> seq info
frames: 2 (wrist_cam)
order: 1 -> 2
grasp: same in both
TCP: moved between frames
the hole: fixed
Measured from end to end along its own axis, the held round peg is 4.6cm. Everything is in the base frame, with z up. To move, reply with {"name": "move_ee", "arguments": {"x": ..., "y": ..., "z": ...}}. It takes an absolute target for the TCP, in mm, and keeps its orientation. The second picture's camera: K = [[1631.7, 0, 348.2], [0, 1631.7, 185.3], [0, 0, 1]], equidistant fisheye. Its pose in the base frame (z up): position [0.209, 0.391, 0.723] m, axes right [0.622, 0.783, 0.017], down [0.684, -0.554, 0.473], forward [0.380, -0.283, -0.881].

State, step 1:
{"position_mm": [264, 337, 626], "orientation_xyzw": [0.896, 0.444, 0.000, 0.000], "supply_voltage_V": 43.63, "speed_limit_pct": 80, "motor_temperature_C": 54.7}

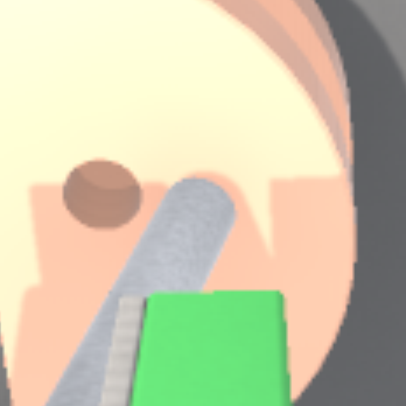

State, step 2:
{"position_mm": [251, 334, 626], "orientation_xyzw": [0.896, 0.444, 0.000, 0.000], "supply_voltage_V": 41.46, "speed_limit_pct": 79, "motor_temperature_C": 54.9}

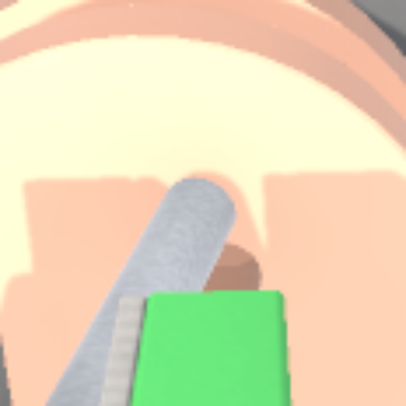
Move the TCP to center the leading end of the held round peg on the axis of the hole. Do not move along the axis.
{"name": "move_ee", "arguments": {"x": 258, "y": 330, "z": 626}}
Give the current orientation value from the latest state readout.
[0.896, 0.444, 0.000, 0.000]
